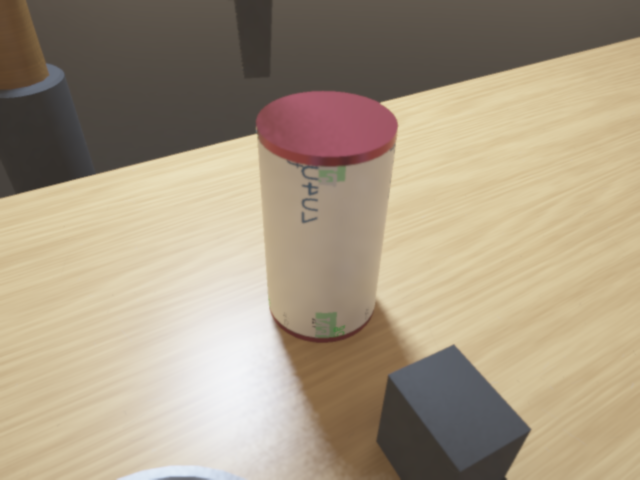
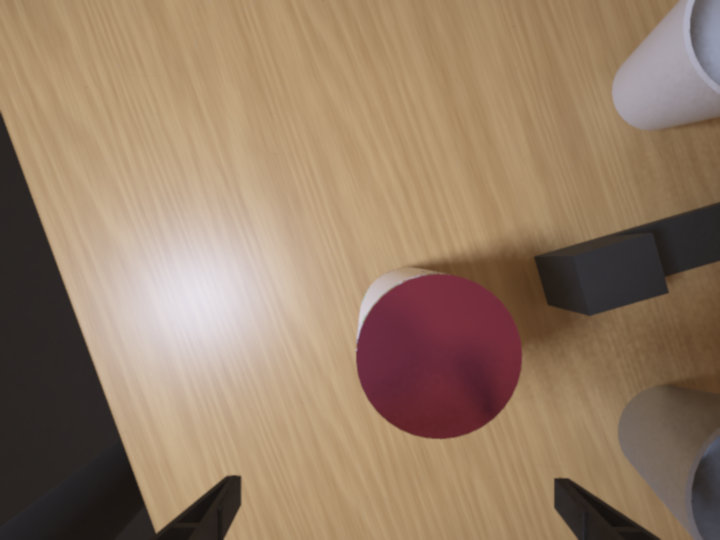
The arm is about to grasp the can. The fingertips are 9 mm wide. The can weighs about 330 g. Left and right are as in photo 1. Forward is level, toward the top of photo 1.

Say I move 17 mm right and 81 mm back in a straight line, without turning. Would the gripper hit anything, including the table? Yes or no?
No
